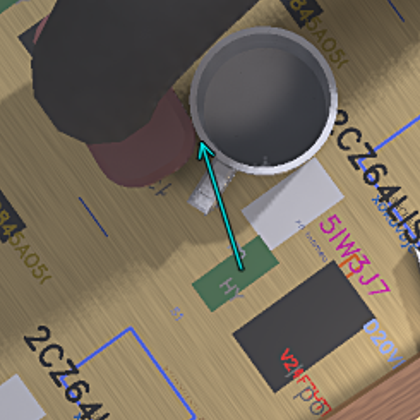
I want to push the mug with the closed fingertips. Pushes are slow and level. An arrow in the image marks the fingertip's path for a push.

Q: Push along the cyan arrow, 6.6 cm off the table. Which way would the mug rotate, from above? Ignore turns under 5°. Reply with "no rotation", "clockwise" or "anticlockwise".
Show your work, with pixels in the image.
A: The push goes from (241, 268) to (202, 143).
In the image, it goes mostly up.
The center of mass is at (258, 115).
The push's line passes left of the center of mass.
Pushing up, left of the center of mass, turns it clockwise.
Answer: clockwise
